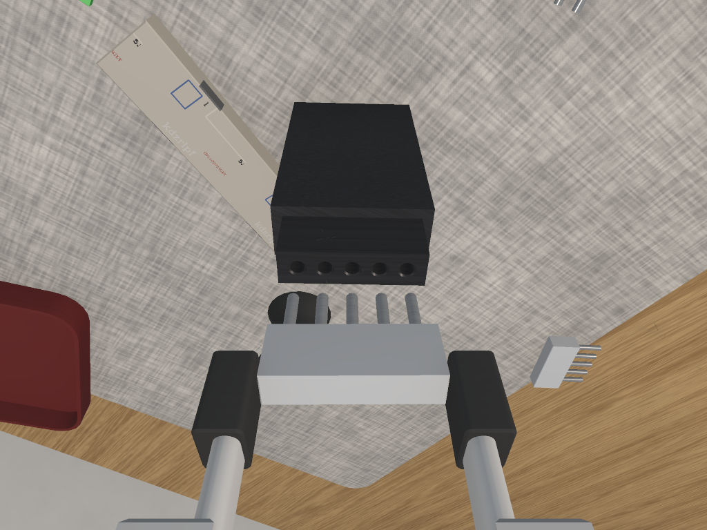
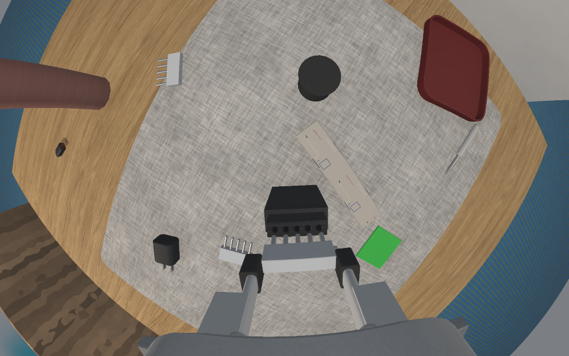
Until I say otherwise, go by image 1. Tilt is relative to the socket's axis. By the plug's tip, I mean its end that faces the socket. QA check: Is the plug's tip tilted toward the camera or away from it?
The tip is tilted 5.5° away from the camera.

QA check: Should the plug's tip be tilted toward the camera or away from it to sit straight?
The tip should be tilted 5.5° toward the camera.
